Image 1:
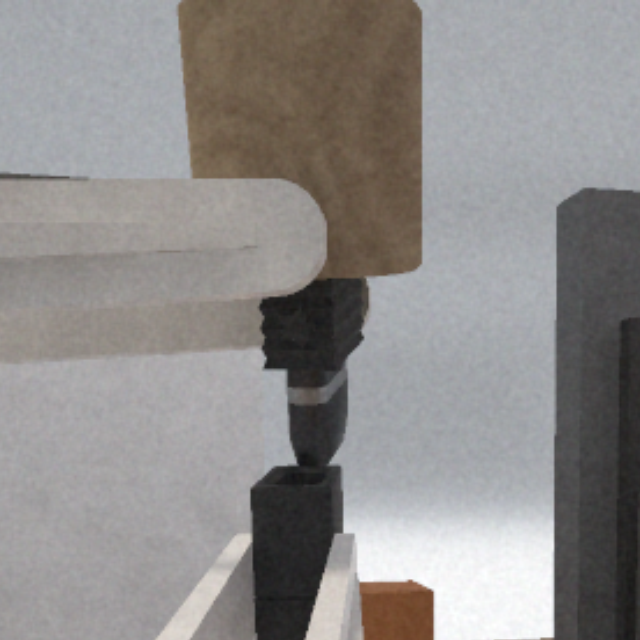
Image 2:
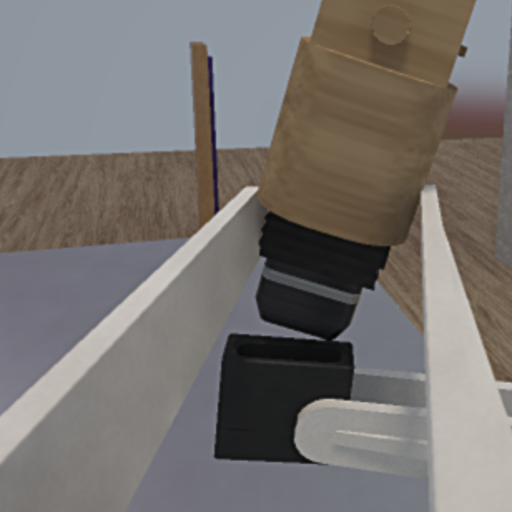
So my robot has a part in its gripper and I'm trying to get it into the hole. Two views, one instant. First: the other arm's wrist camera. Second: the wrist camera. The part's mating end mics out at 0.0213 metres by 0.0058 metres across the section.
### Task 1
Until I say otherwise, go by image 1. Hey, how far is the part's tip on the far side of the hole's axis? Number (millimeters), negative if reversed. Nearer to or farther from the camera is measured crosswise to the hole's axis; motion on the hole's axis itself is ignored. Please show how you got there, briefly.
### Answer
Image 1: tip at x=321, y=451, hole at x=299, y=474
Image 2: tip at x=298, y=326, hole at x=290, y=349
Let g be the gap along the axis, d the offset away from image 1's camera, and s the offset to the right in image 1
s ≈ 3.4 mm
In image 1 it looks 3.5 mm out along the axis: 0.99 g + 0.12 d = 3.5
In image 2 it looks 1.1 mm across the axis (right is positive): -1.0 d - 0.1 s = 1.1
Solving: g = 3.7 mm, d = -1.4 mm
Final answer: -1.4

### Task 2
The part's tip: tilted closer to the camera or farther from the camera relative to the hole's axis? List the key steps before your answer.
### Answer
If it were straight, the part would be seen about 84° from end-on
It's seen about 74° from end-on
Its back end leans 84 - 74 = 10° closer to the camera, so its tip points farther from the camera
Final answer: farther

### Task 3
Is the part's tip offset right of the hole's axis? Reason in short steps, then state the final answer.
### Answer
Tip at x=321, y=451, hole at x=299, y=474
Gap along the axis ≈ 3.7 mm
Pushed straight in, it lands at x=322, y=475
Its miss has a component of 22.2 px right
Scale that way ≈ 6.55 px/mm
Offset = 22.2 / 6.55 = 3.4 mm
Final answer: yes

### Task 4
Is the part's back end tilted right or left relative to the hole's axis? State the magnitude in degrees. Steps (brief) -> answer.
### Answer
Tip at x=321, y=451
50 mm back along its center line: x=306, y=86
If it were straight, that would be at x=313, y=97
The difference has a component of 7.2 px left
At about 7.32 px/mm, that's 7.2 / 7.32 = 1.0 mm
Its back end leans asin(1.0 / 50) = 1° that way, so its tip points right
Final answer: left, 1°

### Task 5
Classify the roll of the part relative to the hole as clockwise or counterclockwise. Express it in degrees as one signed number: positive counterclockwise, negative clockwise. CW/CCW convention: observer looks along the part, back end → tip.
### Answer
-7
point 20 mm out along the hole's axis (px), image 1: x=296, y=341
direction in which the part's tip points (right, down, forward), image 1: [0.01, 0.93, 0.37]
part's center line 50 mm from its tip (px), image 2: x=367, y=105
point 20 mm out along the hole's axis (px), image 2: x=299, y=261
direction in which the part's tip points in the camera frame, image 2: [-0.31, 0.92, 0.23]
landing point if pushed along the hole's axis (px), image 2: x=296, y=342
